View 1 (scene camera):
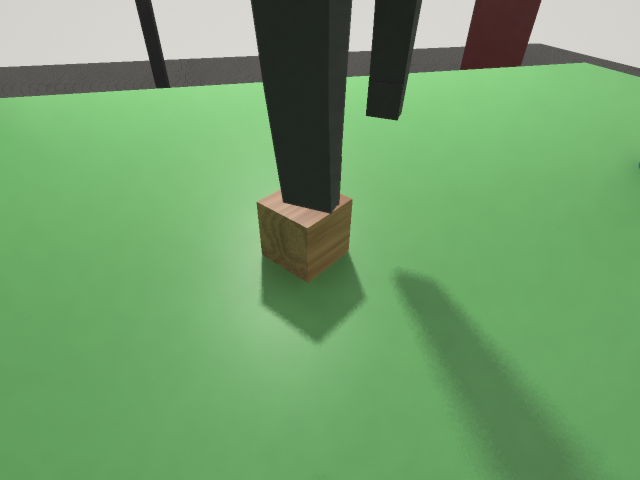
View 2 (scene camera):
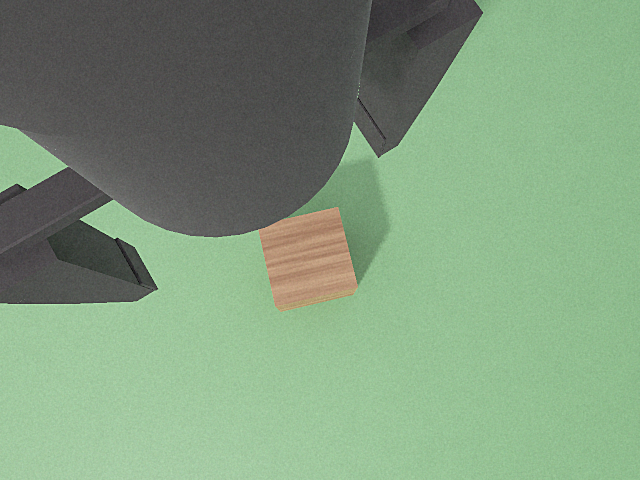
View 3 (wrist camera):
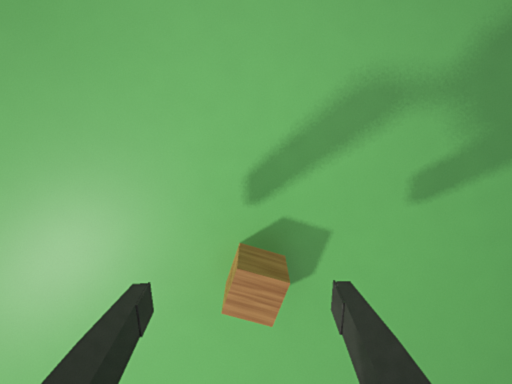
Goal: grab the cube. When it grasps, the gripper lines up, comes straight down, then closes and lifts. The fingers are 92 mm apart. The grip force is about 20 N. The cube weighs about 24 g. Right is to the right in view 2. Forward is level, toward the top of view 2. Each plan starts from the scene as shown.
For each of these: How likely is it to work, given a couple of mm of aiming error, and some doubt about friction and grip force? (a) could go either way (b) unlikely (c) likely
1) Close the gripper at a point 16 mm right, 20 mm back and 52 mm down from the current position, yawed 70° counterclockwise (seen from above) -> c
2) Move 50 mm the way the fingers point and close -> b
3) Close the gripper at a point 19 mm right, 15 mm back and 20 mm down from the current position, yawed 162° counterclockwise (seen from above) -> b
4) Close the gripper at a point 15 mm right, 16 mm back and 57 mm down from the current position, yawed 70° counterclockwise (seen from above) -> c
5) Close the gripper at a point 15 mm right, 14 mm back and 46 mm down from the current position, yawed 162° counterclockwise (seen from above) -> c
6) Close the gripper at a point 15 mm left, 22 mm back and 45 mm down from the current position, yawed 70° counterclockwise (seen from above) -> b
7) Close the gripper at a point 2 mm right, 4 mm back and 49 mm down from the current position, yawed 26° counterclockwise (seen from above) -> b
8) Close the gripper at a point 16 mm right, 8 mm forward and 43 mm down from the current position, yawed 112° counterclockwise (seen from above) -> b
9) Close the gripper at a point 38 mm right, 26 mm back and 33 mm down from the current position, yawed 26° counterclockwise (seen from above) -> b
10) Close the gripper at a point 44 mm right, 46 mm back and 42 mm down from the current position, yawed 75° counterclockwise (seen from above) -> b
